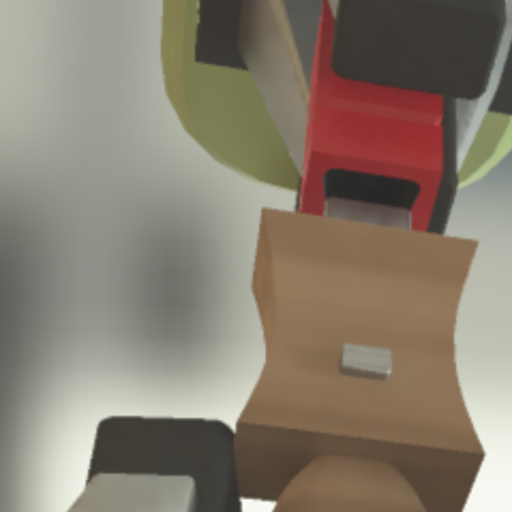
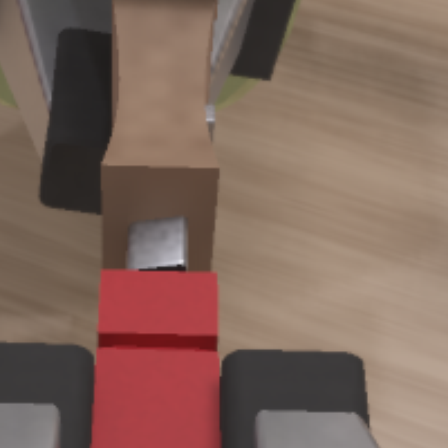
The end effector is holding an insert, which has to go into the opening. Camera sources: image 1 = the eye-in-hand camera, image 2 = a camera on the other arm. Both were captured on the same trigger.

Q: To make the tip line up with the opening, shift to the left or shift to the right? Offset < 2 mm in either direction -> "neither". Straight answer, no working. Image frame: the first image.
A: neither
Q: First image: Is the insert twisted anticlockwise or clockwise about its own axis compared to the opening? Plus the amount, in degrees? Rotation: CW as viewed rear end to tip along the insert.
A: 0°
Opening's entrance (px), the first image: (368, 200)
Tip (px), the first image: (364, 222)
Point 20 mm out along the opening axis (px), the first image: (361, 371)
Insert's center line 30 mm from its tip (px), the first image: (351, 505)
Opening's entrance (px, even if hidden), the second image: (157, 320)
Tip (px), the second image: (156, 294)
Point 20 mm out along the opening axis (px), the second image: (160, 145)
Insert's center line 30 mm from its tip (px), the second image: (161, 53)
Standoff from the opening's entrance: 2.9 mm
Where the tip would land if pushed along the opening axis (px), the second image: (155, 322)
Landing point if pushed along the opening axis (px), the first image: (365, 200)
